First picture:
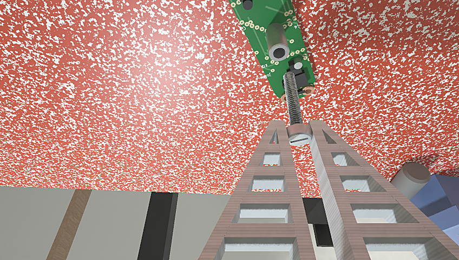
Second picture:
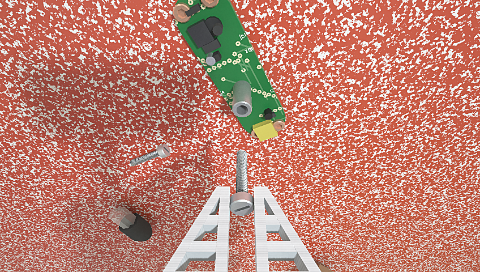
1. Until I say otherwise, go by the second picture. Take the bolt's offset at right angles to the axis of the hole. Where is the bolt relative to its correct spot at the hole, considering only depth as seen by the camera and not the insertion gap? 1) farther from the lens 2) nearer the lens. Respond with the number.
1
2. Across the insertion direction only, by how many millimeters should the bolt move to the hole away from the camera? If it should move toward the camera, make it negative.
-4.8 mm
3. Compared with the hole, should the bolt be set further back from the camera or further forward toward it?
Further forward
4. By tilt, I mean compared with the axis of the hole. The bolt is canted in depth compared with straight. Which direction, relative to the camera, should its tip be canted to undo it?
Toward the camera
